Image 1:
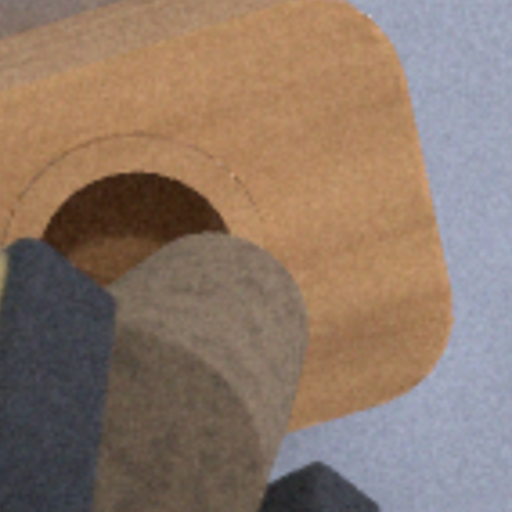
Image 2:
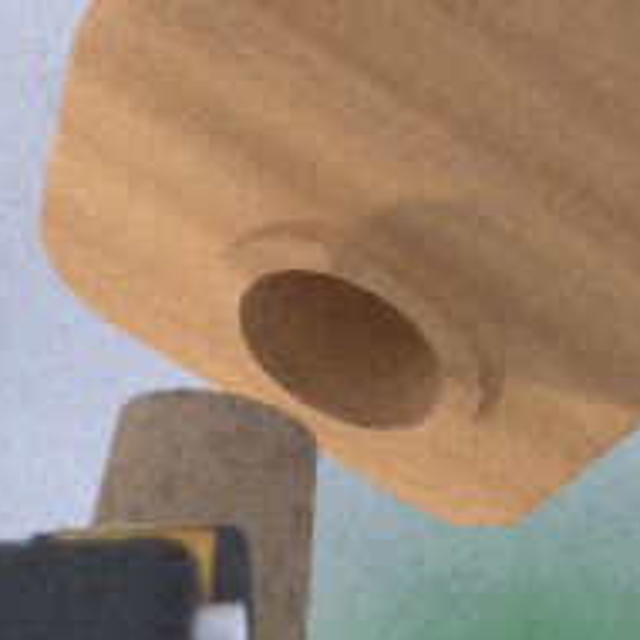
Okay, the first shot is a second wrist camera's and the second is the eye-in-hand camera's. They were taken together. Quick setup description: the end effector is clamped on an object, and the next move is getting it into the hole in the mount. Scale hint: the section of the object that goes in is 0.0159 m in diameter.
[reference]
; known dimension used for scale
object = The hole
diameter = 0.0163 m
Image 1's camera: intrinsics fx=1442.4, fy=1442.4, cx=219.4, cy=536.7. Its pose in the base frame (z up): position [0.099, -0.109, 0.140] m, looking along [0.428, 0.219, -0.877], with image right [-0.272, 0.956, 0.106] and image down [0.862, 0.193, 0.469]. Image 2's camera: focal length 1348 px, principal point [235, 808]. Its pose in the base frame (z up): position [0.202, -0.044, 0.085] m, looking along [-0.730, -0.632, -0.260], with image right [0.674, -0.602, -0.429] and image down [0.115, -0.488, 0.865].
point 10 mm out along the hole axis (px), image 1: [144, 314]
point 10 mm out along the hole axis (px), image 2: [281, 465]
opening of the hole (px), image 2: [339, 355]
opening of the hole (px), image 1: [136, 273]
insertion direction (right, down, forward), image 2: [0.43, -0.87, 0.26]
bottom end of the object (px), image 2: [218, 433]
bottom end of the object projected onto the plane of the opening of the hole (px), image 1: [202, 276]
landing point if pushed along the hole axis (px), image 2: [288, 305]
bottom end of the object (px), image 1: [217, 324]
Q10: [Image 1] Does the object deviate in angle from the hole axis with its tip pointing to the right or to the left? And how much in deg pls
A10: 19 degrees right
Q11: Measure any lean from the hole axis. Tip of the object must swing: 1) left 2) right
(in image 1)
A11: 1
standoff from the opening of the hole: 11 mm
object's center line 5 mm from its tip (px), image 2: [207, 503]
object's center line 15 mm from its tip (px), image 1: [164, 403]
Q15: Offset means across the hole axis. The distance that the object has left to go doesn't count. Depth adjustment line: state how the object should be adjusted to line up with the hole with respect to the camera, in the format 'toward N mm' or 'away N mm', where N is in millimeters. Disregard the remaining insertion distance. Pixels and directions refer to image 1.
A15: toward 2 mm
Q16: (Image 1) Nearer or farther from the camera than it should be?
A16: farther
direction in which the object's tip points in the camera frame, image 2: [0.15, -0.98, 0.12]
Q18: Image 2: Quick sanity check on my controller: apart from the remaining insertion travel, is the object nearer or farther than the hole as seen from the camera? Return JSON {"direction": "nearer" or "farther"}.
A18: {"direction": "nearer"}
